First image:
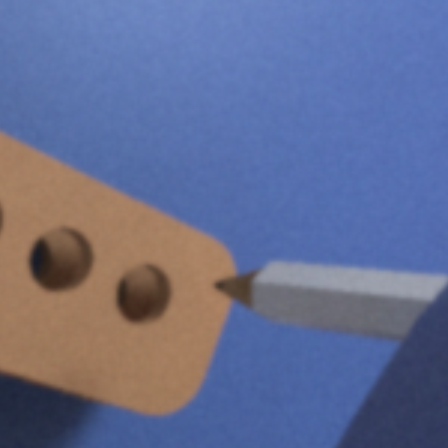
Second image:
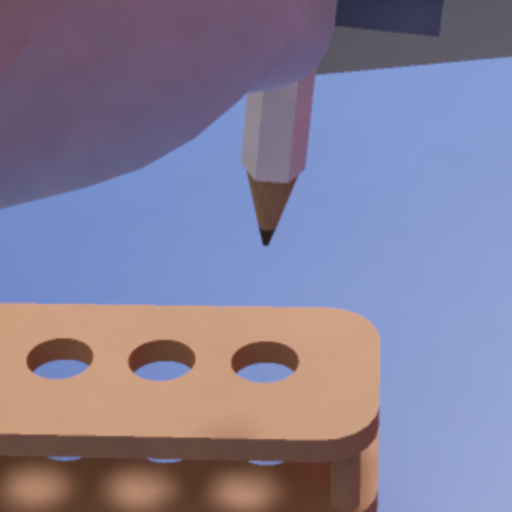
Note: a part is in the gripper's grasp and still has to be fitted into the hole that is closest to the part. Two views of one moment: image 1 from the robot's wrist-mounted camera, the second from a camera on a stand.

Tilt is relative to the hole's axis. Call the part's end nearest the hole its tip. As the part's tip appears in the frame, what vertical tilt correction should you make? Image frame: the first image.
Tip tilted down
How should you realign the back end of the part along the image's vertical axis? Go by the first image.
Tilt it up
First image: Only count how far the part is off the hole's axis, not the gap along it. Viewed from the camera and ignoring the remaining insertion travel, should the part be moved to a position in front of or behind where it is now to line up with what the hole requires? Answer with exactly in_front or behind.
in_front
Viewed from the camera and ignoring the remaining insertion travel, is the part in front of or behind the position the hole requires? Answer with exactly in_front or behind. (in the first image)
behind
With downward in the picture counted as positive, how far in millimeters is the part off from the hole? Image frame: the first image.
-2.1 mm
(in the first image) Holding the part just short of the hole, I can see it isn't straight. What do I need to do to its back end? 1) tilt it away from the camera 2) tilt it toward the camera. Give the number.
2
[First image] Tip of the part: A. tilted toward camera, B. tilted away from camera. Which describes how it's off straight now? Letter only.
A
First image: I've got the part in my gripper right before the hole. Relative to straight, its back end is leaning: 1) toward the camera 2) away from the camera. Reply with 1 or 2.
2
